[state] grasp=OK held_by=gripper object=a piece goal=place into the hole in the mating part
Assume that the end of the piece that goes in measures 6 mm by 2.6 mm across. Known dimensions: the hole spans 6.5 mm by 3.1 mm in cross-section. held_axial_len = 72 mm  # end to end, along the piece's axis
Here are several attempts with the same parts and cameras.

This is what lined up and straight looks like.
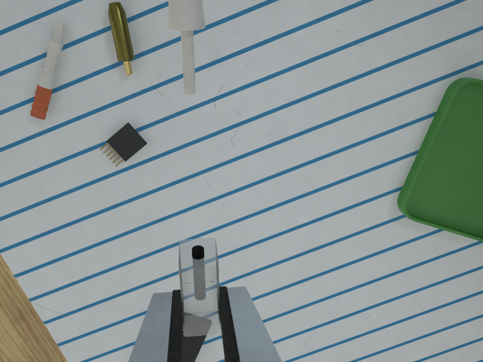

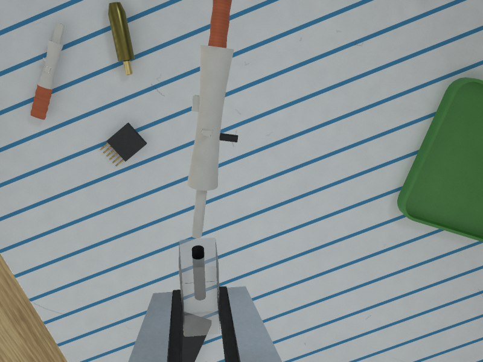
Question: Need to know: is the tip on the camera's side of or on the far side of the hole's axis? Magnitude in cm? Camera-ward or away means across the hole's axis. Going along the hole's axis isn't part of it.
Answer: Far side, 0.01 cm
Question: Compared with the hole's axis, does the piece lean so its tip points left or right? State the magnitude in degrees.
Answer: Left, 8°
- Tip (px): (197, 234)
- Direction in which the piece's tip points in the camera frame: [-0.13, 0.96, 0.26]

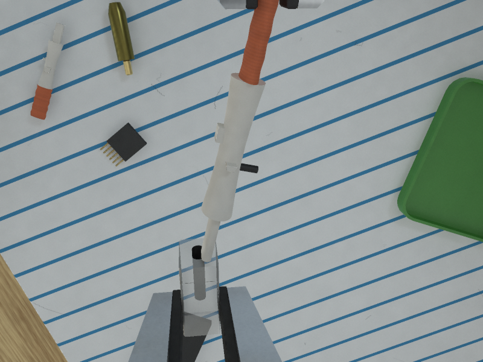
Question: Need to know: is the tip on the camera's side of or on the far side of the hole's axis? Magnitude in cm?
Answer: Camera's side, 0.25 cm
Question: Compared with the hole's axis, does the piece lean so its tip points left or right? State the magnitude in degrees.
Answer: Left, 13°
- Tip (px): (205, 255)
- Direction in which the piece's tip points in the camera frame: [-0.23, 0.89, 0.39]

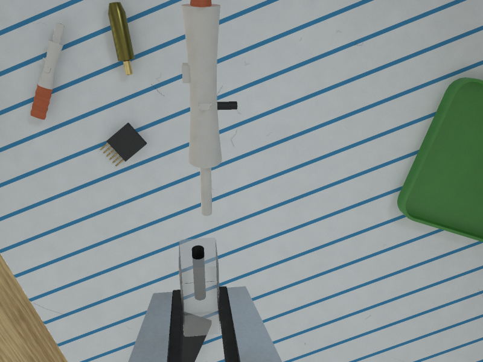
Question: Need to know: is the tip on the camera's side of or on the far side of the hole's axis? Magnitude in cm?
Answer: Camera's side, 0.31 cm
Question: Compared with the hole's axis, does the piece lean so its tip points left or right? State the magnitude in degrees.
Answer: Left, 1°
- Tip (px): (206, 210)
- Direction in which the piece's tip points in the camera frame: [-0.01, 0.90, 0.43]
